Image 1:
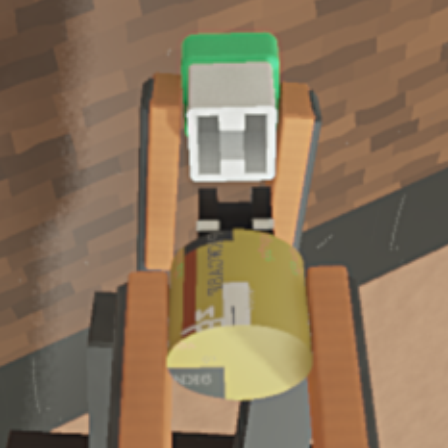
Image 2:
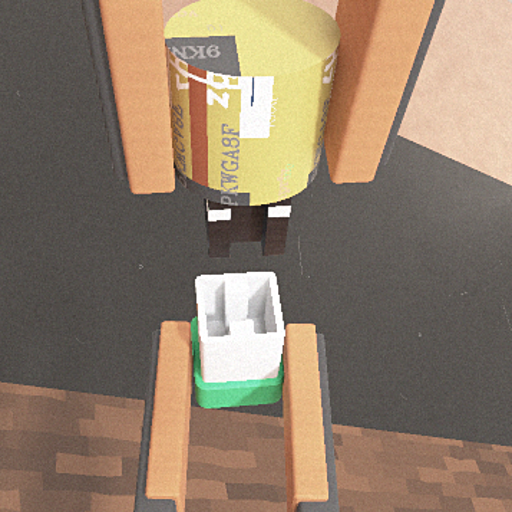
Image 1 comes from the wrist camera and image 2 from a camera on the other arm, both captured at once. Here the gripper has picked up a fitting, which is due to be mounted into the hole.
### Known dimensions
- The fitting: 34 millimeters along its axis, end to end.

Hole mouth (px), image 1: (232, 145)
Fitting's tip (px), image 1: (234, 213)
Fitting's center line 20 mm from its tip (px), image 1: (237, 295)
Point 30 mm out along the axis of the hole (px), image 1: (236, 252)
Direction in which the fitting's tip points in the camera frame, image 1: [-0.01, -0.77, 0.64]
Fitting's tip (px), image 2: (242, 229)
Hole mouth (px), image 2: (239, 306)
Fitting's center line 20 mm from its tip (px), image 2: (247, 130)
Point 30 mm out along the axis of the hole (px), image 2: (245, 190)
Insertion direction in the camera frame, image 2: [-0.03, 0.48, 0.87]
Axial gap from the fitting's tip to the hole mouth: 20.6 mm
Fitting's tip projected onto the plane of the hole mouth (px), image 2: (239, 303)
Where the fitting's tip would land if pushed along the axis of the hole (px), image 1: (232, 142)
